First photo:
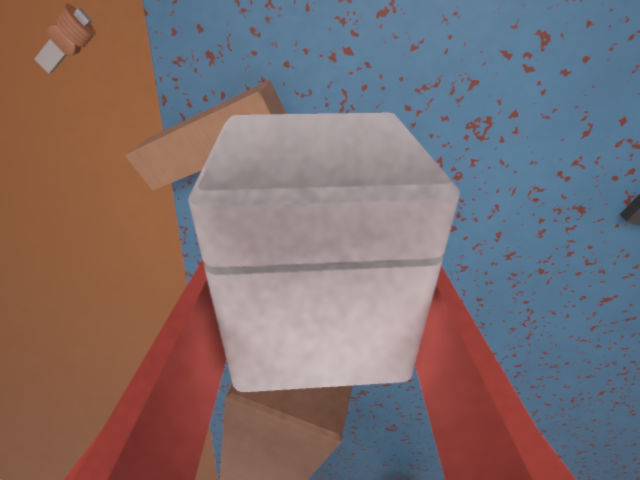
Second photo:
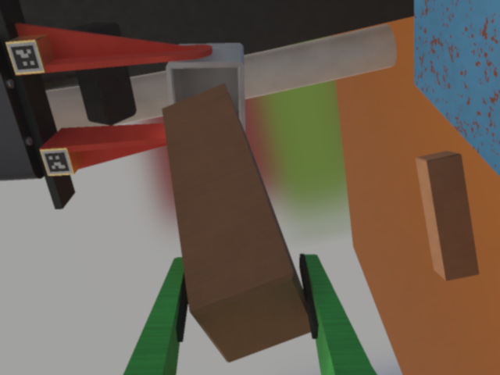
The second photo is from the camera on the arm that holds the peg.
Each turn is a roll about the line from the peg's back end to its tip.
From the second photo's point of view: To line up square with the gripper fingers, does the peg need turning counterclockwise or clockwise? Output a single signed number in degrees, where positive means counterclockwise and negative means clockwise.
-18
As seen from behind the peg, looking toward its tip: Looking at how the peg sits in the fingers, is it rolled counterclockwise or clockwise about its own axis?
counterclockwise
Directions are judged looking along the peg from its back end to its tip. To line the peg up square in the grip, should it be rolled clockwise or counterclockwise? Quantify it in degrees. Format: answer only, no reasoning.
clockwise, 18 deg
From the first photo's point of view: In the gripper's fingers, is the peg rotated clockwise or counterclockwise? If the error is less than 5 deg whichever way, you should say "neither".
clockwise
